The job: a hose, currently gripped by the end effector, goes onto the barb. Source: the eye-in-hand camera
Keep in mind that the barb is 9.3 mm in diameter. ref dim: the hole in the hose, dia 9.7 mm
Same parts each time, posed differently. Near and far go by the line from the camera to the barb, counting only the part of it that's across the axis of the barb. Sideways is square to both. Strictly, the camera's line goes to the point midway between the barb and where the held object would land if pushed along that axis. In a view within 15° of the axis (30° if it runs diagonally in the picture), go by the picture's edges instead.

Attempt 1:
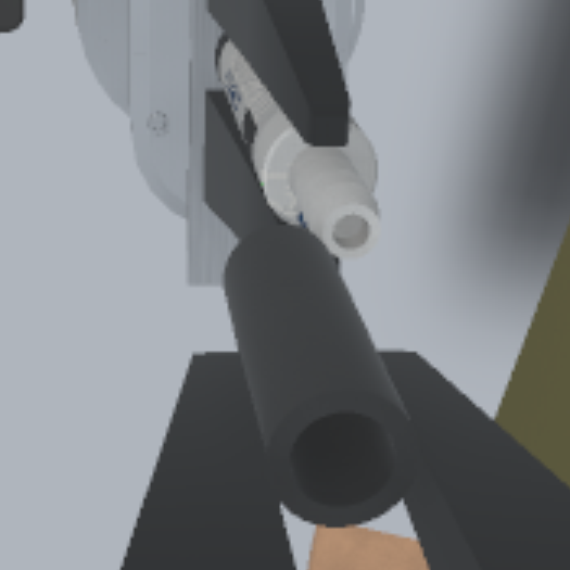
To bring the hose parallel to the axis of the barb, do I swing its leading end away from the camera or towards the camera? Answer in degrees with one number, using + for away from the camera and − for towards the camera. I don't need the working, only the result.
0
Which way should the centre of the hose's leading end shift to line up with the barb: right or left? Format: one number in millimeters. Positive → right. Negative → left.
10.5
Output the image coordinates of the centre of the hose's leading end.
(279, 277)
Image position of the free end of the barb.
(351, 231)
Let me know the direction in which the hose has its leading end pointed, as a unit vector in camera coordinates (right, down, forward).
[0.02, -0.42, 0.91]

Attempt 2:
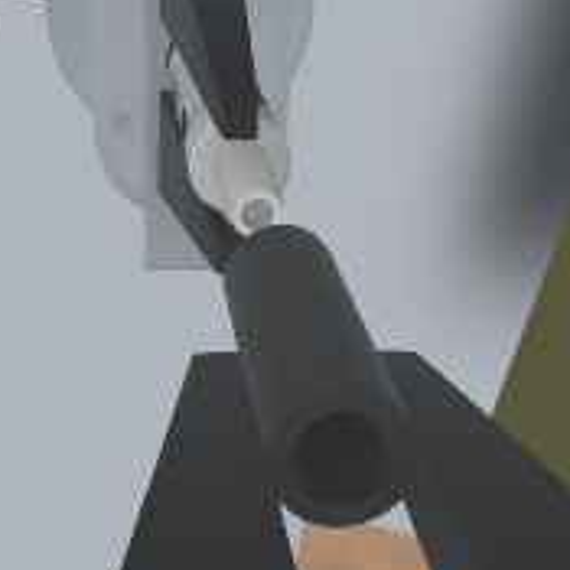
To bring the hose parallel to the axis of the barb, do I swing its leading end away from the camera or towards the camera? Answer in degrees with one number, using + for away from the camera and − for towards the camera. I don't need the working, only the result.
0
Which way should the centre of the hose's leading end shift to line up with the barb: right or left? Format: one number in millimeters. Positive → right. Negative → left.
0.0
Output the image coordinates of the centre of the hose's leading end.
(279, 277)
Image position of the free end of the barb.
(256, 214)
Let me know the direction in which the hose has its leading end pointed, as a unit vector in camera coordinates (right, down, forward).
[0.02, -0.42, 0.91]

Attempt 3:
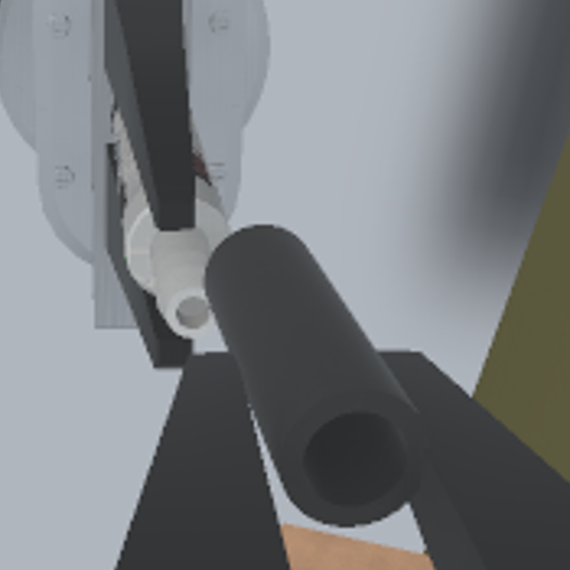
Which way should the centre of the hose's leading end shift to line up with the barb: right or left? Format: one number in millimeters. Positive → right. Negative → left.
-9.5
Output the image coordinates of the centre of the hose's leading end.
(259, 278)
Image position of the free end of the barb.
(193, 313)
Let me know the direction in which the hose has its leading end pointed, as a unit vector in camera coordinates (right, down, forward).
[-0.05, -0.42, 0.90]

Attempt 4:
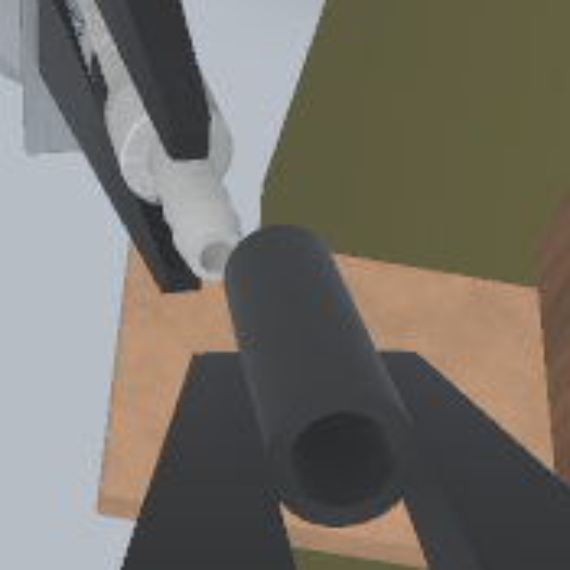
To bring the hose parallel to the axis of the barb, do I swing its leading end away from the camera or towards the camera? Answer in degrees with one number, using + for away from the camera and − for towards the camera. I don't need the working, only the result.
-16
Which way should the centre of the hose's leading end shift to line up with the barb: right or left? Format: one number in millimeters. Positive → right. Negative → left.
-6.2
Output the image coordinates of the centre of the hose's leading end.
(279, 277)
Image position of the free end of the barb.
(217, 257)
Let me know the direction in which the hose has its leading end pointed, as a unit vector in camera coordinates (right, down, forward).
[0.02, -0.42, 0.91]

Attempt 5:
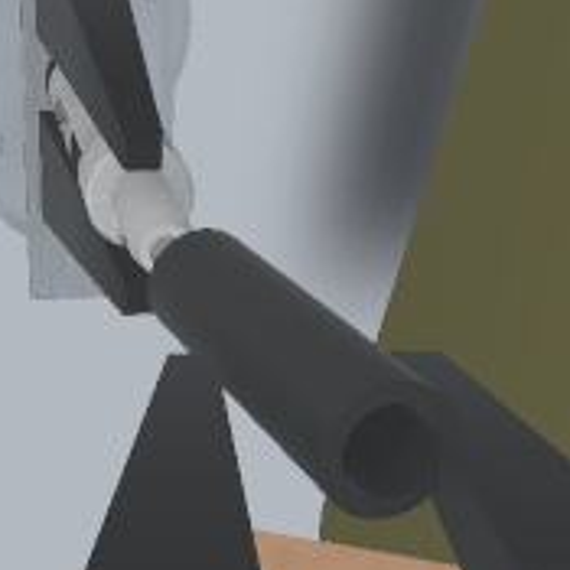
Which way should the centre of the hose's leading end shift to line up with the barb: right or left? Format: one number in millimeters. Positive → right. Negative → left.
-2.1
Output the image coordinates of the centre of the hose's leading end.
(200, 282)
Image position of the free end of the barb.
(167, 252)
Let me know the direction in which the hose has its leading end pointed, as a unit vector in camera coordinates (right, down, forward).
[-0.26, -0.40, 0.88]

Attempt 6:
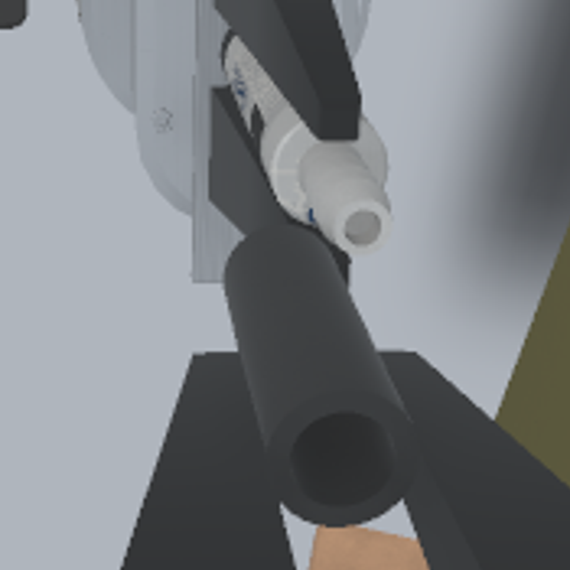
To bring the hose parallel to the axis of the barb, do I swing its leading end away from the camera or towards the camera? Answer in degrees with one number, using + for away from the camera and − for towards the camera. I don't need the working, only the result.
0
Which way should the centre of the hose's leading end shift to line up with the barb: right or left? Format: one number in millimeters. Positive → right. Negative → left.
11.9
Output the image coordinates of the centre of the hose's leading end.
(279, 277)
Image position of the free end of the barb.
(362, 228)
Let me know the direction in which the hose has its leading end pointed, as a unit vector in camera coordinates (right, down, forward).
[0.02, -0.42, 0.91]

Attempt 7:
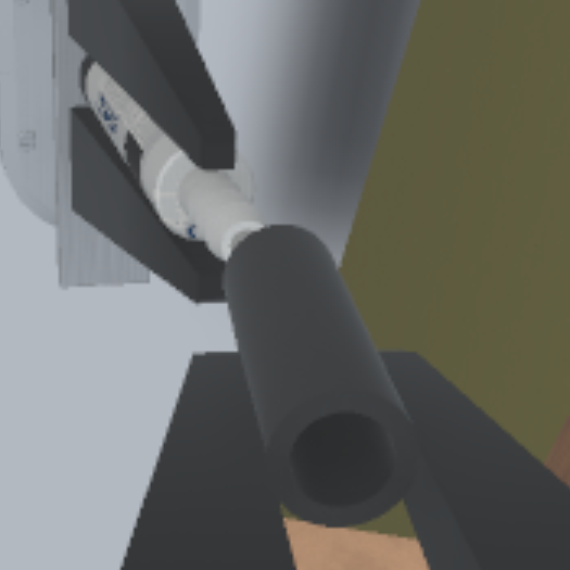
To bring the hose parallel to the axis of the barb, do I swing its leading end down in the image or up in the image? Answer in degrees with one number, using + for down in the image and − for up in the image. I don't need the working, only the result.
0
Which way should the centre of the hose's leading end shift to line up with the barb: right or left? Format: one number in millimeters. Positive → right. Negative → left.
2.5
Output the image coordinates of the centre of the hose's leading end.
(279, 277)
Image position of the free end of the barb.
(246, 245)
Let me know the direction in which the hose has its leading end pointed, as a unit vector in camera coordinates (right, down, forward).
[0.02, -0.42, 0.91]

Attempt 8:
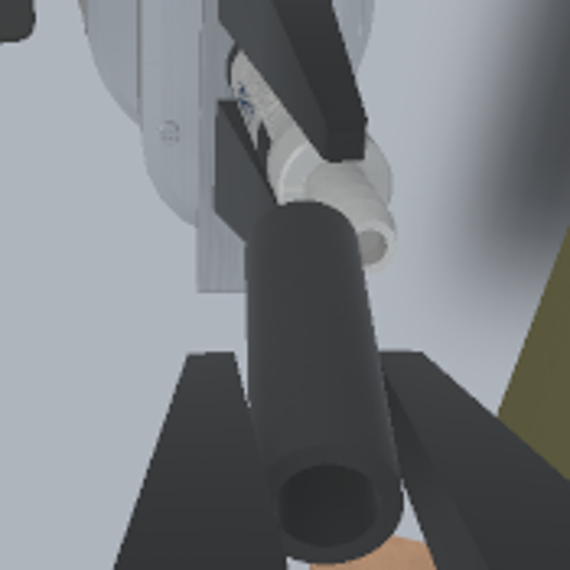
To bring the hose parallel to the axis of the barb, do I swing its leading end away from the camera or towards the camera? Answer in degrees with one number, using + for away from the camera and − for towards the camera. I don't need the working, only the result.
7
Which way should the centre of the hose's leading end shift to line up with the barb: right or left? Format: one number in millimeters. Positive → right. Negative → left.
7.6
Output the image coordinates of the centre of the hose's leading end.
(301, 251)
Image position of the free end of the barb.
(368, 247)
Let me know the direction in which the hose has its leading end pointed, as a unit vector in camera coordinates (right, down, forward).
[0.09, -0.57, 0.82]
